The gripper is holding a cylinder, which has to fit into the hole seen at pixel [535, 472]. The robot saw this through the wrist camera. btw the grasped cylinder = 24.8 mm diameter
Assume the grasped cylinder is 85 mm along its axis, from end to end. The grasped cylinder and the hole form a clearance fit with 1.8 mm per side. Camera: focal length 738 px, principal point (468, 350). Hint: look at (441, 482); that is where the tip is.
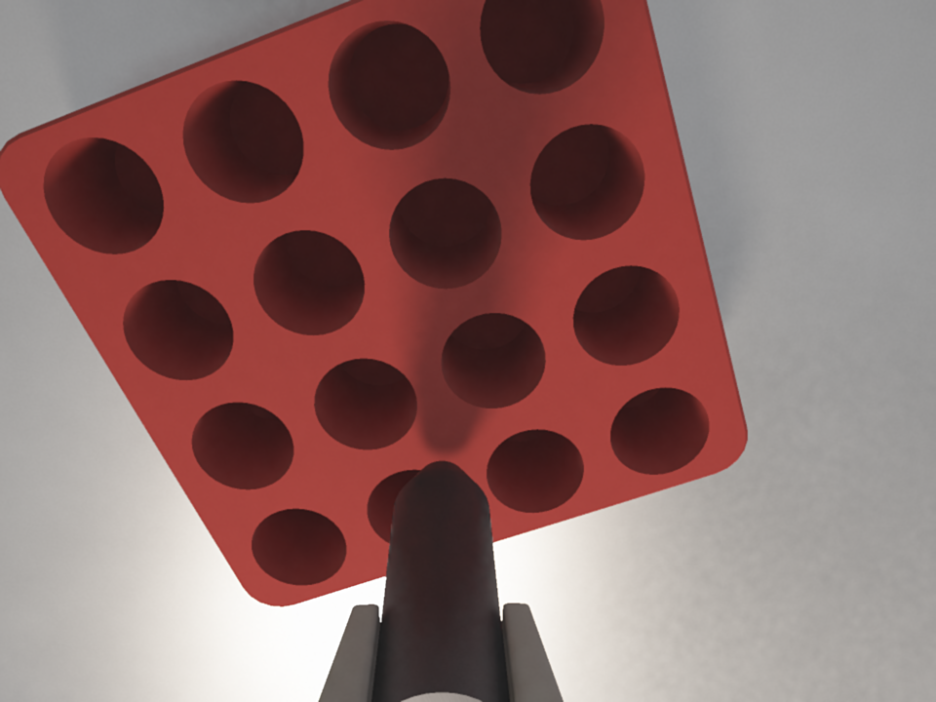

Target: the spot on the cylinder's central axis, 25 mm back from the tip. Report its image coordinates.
(441, 536)
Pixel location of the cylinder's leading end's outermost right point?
(466, 480)
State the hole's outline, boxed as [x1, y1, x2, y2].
[486, 429, 583, 512]
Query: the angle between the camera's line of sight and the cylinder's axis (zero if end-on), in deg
31
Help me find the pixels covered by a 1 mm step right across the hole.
3.5
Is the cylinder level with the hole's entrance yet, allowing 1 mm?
No
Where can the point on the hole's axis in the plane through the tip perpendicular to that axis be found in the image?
(539, 490)
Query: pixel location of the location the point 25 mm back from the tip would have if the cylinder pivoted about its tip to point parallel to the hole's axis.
(441, 539)
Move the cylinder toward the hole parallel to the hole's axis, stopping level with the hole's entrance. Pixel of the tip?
(441, 464)
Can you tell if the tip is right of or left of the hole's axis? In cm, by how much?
2.66 cm left
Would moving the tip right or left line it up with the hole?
Right
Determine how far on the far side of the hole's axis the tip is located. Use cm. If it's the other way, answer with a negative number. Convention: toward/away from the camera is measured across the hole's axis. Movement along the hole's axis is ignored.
-0.59
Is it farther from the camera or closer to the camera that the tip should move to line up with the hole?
Farther
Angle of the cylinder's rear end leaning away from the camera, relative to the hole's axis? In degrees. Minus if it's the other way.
-2
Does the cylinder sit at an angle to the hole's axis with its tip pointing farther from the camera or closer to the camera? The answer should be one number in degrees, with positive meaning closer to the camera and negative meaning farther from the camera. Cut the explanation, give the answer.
-2
